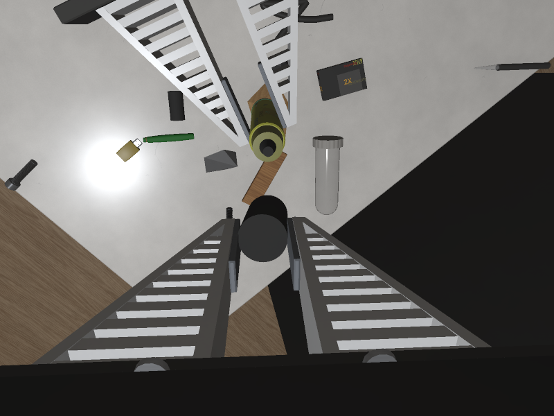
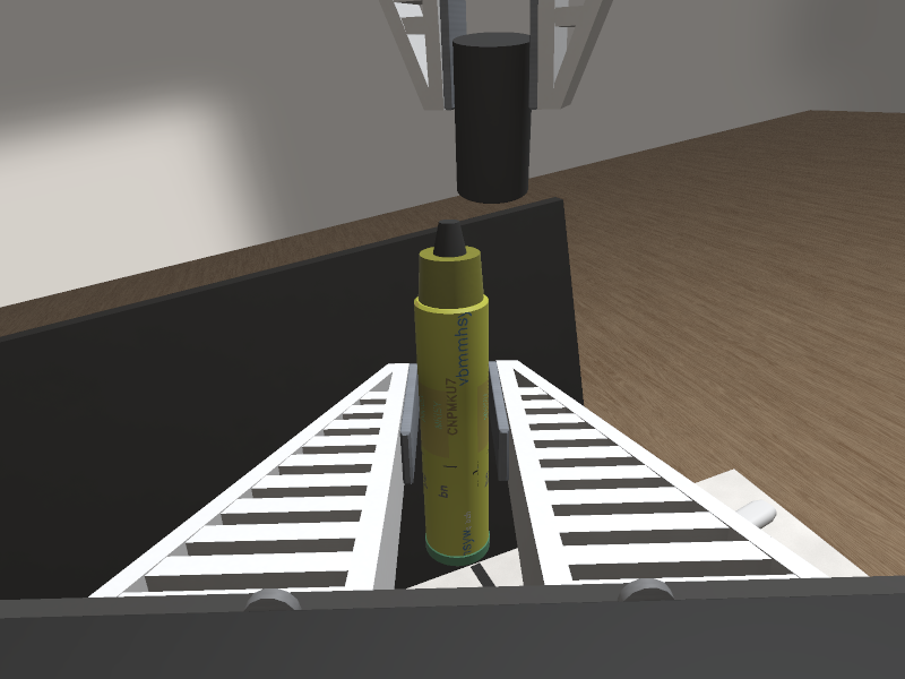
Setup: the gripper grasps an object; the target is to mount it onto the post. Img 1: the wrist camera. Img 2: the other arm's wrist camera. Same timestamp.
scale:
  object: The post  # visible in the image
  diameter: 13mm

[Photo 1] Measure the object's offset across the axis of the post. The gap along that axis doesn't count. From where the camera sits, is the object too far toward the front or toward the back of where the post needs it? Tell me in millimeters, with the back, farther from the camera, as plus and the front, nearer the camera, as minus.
+25 mm
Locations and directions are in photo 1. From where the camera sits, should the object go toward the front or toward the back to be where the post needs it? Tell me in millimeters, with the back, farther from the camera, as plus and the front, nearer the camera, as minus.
-25 mm
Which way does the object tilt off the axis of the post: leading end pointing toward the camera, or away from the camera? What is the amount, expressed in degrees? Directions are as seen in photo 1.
Away, 12°
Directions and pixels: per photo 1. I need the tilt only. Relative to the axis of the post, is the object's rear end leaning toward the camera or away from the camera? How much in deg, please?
Toward, 12°
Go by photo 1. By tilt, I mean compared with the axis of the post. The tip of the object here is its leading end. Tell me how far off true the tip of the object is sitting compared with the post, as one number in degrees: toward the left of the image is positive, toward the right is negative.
-4°
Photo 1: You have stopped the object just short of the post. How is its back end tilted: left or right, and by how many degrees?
Left, 4°
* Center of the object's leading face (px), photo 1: [267, 214]
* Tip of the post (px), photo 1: [268, 151]
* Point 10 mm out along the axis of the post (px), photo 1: [268, 160]
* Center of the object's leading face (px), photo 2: [492, 190]
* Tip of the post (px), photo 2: [448, 221]
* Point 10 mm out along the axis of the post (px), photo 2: [447, 166]
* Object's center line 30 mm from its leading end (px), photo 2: [493, 40]
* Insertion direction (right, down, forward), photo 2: [0.02, 0.92, 0.39]
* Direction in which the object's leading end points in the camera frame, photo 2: [0.03, 0.81, 0.58]
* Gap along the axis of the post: 0.2 cm
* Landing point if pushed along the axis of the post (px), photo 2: [492, 198]
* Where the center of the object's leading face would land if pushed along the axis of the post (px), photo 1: [267, 212]
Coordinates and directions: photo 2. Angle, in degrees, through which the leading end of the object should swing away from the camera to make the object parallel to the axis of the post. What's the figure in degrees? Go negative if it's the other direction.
-12
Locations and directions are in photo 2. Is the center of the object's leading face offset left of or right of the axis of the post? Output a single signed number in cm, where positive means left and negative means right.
-0.9
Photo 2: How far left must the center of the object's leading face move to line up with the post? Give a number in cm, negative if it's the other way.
0.9
